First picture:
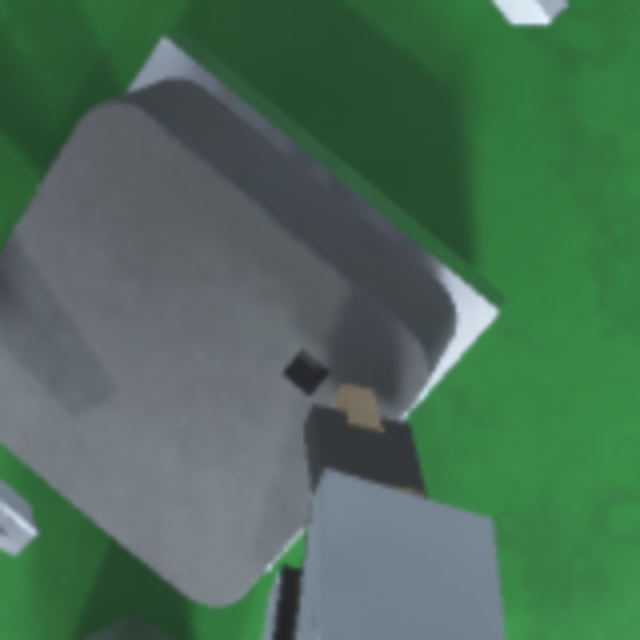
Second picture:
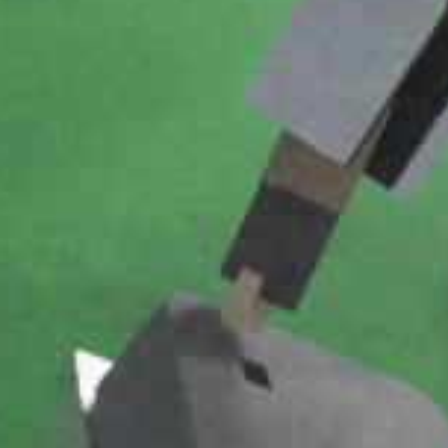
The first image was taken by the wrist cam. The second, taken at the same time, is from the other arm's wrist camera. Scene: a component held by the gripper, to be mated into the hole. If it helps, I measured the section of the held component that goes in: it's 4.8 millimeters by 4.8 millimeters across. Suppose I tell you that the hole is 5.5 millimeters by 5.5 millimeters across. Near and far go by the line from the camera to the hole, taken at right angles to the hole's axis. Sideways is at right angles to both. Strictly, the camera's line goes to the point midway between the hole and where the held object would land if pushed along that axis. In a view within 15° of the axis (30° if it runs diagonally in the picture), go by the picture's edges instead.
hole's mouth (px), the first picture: [305, 372]
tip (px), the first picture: [351, 398]
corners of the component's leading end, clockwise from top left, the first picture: [341, 382], [373, 389], [361, 414], [330, 407]
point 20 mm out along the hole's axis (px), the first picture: [259, 430]
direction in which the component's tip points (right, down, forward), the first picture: [-0.18, -0.62, 0.77]
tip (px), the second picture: [239, 326]
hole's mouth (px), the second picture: [255, 373]
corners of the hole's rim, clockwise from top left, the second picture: [238, 355], [265, 366], [273, 391], [245, 380]
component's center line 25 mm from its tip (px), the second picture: [304, 186]
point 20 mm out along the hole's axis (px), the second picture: [335, 287]
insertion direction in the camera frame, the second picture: [-0.52, 0.73, 0.45]
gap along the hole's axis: 2.0 mm
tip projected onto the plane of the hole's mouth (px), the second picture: [232, 335]
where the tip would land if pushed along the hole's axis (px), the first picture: [355, 392]
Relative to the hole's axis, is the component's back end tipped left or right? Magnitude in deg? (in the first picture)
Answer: right, 21 deg
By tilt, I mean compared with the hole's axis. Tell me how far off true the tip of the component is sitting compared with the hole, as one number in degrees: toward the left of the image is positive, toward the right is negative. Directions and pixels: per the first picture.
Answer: 21°
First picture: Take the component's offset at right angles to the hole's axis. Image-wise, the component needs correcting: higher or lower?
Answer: Higher
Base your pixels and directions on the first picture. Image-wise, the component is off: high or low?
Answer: Low
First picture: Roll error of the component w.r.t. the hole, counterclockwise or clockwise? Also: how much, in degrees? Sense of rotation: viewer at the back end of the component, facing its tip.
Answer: Can't tell exactly from this view: somewhere between 1 deg counterclockwise and 32 deg counterclockwise. A closer look or another angle would help.
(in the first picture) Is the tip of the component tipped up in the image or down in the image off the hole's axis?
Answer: up
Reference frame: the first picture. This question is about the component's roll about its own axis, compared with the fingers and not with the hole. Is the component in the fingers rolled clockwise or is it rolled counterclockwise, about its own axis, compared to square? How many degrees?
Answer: Unclear from this view: probably between 10 deg clockwise and 21 deg counterclockwise. A closer look or another angle would help.
